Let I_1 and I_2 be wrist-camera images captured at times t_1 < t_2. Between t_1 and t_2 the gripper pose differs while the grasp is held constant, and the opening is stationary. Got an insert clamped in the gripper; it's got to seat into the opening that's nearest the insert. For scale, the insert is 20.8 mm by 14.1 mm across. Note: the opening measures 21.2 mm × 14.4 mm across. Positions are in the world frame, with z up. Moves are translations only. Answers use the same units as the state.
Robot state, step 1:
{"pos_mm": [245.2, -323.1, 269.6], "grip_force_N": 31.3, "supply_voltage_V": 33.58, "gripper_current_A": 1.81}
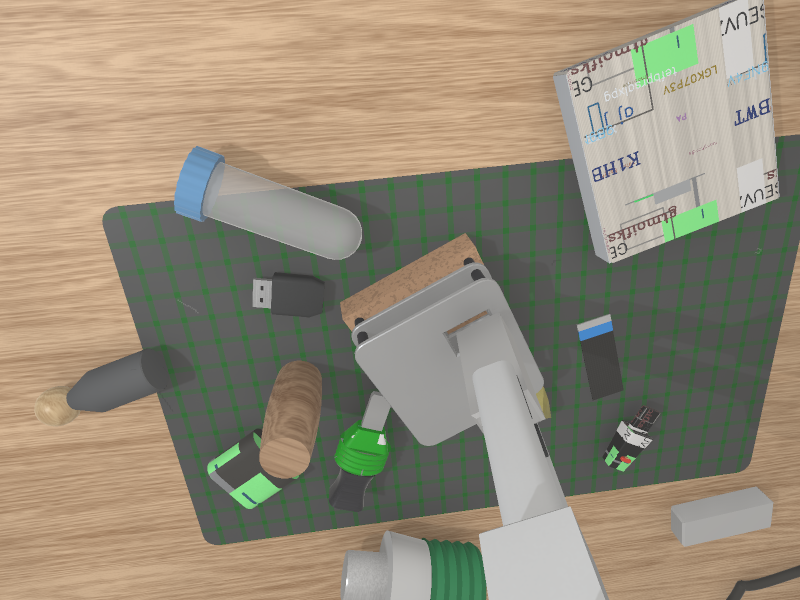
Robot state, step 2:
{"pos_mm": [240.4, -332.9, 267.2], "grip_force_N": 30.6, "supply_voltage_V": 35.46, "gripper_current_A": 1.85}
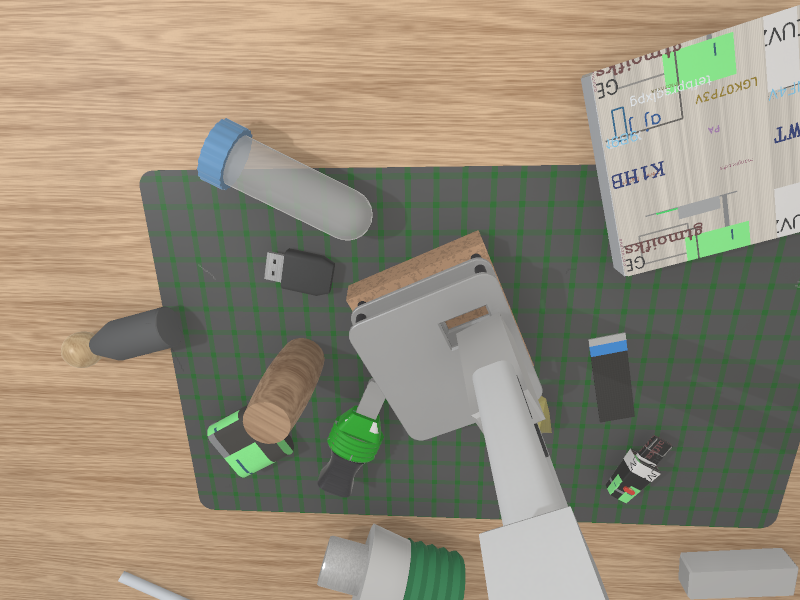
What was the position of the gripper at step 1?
[245.2, -323.1, 269.6]
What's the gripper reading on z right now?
267.2 mm
